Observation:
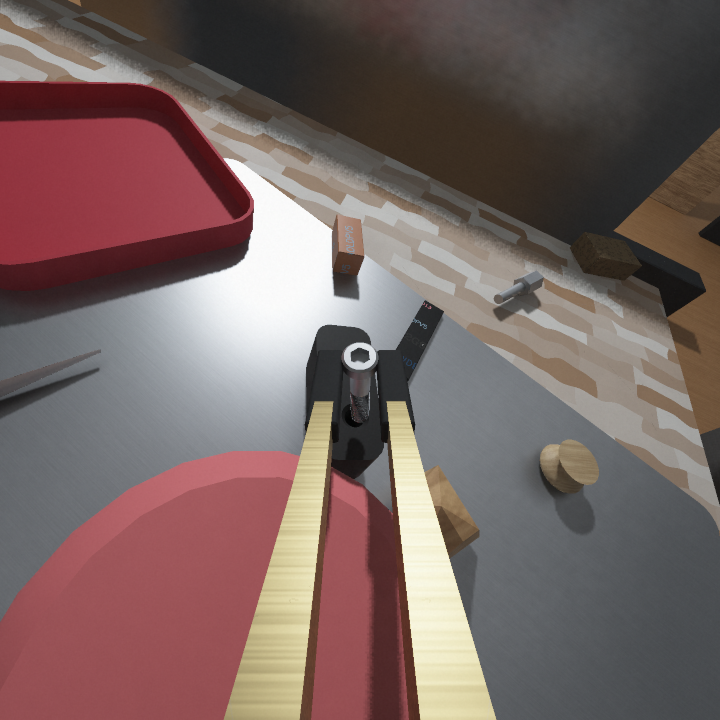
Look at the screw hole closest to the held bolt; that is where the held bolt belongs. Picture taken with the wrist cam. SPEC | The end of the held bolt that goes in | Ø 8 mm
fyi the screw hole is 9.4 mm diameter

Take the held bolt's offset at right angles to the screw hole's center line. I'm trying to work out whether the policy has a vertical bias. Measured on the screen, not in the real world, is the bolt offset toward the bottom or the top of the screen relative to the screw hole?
Bottom

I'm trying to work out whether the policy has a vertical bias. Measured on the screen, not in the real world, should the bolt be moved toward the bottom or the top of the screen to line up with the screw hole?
Top

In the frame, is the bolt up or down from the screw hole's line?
It's down from the line in the frame.

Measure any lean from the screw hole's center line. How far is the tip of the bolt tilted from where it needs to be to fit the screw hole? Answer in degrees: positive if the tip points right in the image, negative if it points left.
+16°

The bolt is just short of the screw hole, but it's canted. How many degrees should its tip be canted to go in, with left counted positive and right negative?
+16°
